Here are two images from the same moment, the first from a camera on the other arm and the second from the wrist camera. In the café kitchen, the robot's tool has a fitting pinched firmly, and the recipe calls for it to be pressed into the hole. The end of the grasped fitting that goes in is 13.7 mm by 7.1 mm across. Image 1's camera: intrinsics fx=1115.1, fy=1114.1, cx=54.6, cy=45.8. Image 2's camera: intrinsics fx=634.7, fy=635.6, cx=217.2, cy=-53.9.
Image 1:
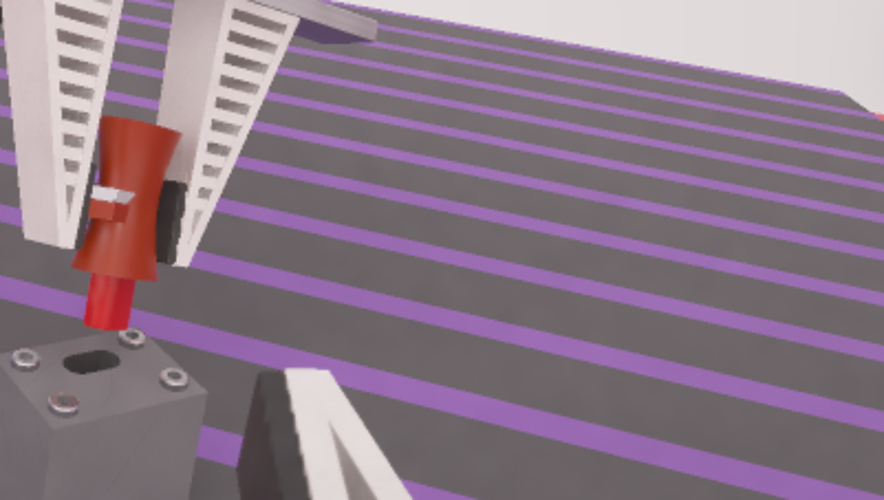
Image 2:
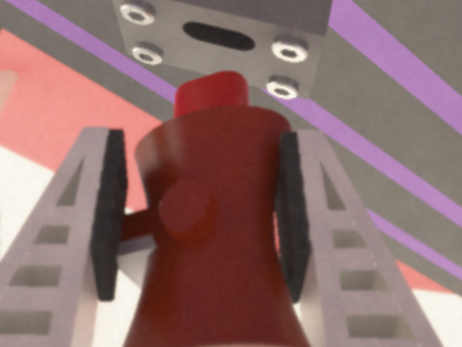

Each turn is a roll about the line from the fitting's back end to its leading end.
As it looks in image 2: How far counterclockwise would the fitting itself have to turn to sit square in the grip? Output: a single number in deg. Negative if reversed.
-26
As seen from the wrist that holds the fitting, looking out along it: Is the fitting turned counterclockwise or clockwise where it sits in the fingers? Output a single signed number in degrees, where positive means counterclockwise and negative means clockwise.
26
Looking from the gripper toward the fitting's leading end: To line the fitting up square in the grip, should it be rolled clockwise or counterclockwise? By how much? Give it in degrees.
clockwise, 26°
